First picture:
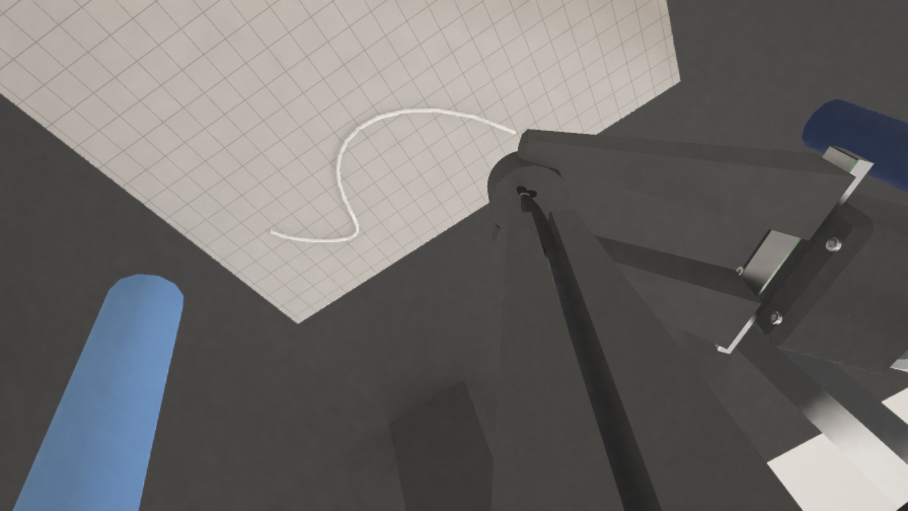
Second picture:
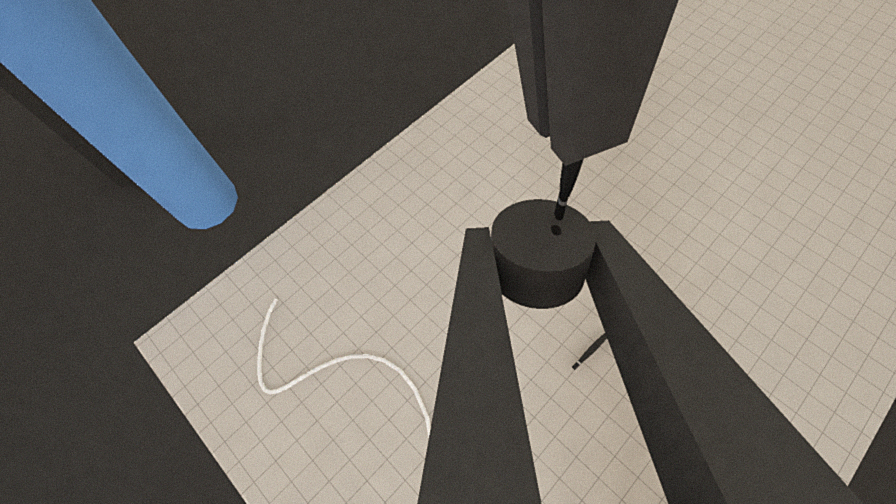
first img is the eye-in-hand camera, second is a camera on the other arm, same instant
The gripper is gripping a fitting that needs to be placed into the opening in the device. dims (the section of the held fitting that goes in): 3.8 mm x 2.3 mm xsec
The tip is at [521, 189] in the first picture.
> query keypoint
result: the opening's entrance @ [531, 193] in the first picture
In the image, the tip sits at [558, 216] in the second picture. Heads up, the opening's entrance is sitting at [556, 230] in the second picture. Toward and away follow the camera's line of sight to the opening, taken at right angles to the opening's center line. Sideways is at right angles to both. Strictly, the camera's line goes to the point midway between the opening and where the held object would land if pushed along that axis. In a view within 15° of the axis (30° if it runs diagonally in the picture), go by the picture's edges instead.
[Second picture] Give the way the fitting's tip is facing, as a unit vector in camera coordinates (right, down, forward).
[0.01, 0.65, 0.76]

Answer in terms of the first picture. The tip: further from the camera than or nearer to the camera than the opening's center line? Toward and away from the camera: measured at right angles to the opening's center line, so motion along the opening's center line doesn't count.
nearer

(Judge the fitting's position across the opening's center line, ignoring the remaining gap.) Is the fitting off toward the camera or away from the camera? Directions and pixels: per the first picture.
toward the camera

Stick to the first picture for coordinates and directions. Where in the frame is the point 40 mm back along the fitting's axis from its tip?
[546, 243]

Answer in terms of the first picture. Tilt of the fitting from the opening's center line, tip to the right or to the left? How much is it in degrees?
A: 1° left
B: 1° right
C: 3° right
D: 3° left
D

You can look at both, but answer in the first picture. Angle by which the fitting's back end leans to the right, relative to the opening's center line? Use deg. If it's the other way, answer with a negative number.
3

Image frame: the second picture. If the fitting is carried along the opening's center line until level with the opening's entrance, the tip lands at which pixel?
[557, 219]

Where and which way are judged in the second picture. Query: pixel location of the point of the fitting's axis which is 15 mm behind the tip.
[568, 176]

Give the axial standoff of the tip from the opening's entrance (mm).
1.3 mm

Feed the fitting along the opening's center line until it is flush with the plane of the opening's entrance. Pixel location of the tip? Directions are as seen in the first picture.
[521, 187]

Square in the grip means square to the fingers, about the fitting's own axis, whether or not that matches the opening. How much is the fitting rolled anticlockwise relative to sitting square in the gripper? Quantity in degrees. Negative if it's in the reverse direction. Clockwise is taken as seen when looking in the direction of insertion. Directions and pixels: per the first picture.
-14
